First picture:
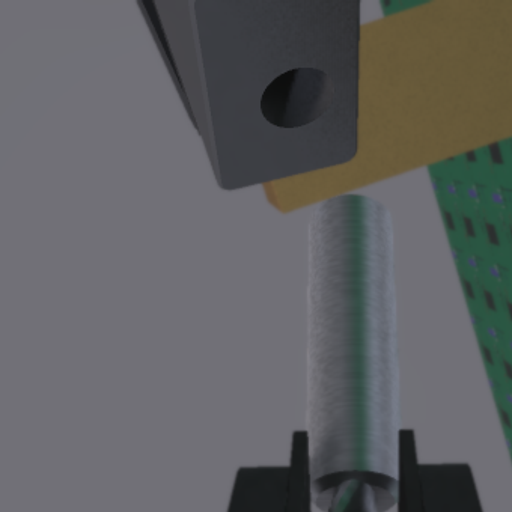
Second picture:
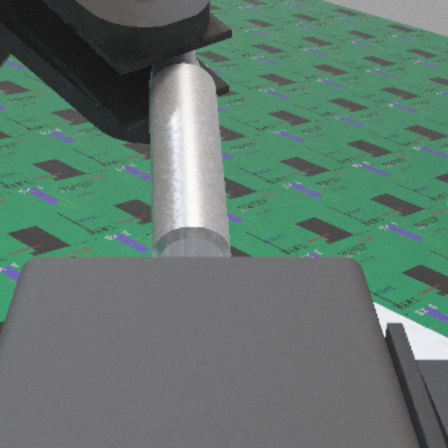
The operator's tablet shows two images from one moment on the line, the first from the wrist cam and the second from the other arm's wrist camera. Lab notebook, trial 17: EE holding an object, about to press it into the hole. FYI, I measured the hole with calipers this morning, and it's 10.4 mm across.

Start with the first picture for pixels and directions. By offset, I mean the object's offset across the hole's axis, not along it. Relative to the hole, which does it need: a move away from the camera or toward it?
away
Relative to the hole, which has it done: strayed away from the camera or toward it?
toward
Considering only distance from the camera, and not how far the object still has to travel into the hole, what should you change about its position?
Move it farther from the camera
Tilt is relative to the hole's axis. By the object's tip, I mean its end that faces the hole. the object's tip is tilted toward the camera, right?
no
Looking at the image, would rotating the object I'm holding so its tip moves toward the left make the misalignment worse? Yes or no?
No
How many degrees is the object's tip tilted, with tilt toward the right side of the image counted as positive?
16°
